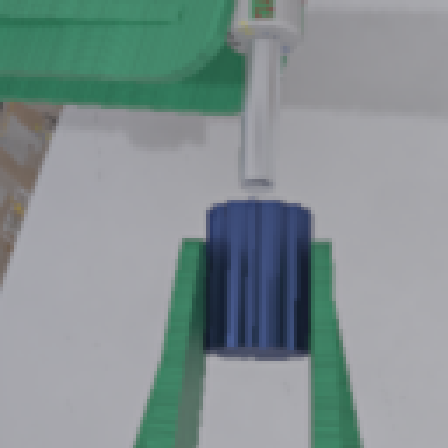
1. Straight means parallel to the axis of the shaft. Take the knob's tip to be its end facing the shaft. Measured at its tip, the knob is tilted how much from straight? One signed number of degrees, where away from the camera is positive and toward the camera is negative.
-4°
